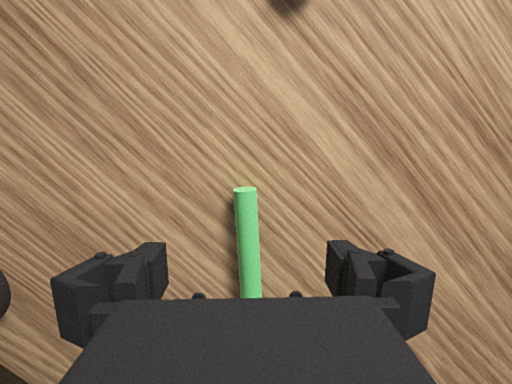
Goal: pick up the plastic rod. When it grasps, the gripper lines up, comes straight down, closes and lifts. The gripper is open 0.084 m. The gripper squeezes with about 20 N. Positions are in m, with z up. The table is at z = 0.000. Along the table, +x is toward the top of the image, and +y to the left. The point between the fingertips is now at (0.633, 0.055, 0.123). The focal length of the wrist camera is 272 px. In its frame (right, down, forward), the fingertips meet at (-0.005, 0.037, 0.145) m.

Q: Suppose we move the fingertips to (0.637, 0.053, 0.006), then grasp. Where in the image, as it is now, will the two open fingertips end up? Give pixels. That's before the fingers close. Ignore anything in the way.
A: (204, 199) and (293, 199)

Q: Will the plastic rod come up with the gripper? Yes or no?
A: Yes

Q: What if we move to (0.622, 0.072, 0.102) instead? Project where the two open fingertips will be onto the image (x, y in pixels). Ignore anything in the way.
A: (151, 263) and (287, 261)

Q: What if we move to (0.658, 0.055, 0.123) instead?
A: (164, 218) and (328, 217)
